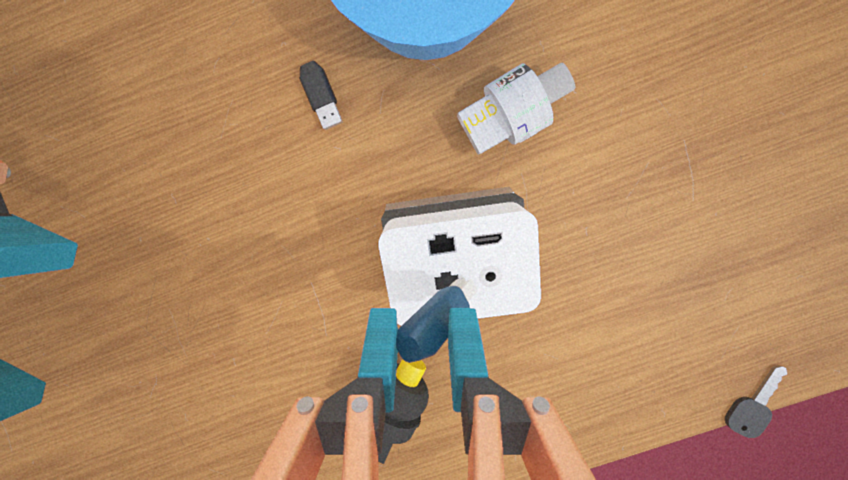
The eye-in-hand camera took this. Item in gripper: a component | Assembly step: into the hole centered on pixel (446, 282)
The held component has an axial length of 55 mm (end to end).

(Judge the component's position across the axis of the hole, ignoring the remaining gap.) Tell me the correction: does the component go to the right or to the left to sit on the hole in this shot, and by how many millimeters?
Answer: To the left, 8.4 millimeters
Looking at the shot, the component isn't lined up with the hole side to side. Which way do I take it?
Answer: Left
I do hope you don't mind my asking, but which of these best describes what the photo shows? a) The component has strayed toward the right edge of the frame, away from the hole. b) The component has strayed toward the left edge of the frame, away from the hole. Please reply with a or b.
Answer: a
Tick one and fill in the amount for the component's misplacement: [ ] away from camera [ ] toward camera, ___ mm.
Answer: Away from camera, 3.6 mm
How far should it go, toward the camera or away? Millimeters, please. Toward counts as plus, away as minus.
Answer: +3.6 mm
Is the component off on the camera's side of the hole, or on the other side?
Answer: the other side
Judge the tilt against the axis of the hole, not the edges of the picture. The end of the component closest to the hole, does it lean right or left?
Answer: It leans right.
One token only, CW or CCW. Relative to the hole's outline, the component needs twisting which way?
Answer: CW
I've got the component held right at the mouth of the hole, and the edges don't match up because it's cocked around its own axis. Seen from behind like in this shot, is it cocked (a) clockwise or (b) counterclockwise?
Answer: b
